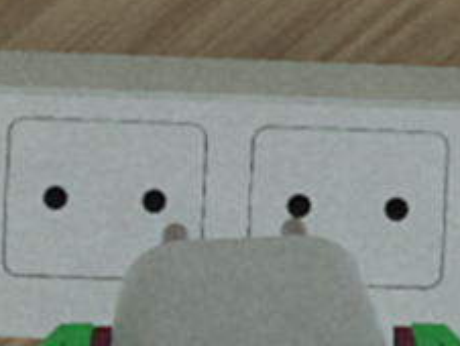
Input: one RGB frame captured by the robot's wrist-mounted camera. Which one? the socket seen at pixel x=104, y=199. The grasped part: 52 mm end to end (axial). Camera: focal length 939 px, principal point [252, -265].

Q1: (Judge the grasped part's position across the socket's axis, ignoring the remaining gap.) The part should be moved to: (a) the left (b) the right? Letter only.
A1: a
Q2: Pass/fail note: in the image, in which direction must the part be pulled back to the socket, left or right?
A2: Left
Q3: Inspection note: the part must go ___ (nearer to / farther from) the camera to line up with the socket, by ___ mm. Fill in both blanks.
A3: Farther from, 12 mm
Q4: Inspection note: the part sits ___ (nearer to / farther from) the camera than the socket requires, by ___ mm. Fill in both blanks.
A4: Nearer to, 12 mm
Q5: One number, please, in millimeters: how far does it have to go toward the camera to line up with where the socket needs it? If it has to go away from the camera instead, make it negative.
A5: -12 mm
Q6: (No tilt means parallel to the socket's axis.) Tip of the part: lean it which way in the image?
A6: Right
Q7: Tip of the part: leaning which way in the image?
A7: Left
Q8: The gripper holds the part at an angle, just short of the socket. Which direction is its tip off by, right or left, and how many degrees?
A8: Left, 3 degrees
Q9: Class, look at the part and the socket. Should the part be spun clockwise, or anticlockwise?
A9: clockwise
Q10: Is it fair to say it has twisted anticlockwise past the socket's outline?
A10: Yes
